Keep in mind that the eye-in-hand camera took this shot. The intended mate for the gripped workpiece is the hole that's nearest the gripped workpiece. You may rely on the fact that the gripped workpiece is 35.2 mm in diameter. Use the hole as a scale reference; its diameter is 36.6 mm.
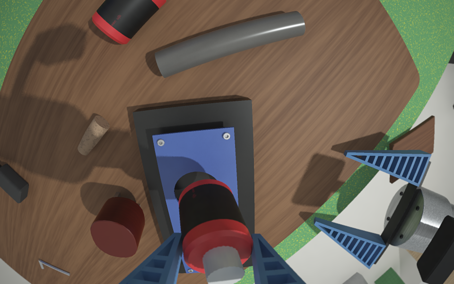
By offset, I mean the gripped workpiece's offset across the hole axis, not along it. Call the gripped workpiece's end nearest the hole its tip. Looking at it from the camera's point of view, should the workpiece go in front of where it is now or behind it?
behind
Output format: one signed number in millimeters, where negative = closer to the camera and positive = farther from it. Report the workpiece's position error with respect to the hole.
-10.4
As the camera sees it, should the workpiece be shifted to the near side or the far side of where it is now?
the far side
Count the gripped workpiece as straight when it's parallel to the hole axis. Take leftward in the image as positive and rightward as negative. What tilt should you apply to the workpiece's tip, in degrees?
-7.3°
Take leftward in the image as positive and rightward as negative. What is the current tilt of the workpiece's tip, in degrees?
7.3°
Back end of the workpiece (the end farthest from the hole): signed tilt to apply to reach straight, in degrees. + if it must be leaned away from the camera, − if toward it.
-4.7°
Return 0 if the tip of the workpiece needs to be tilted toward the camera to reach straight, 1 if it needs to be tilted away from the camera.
1
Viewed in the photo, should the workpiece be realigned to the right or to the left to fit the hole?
Left
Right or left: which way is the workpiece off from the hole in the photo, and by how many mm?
Right, 5.6 mm
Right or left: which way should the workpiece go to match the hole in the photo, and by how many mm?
Left, 5.6 mm
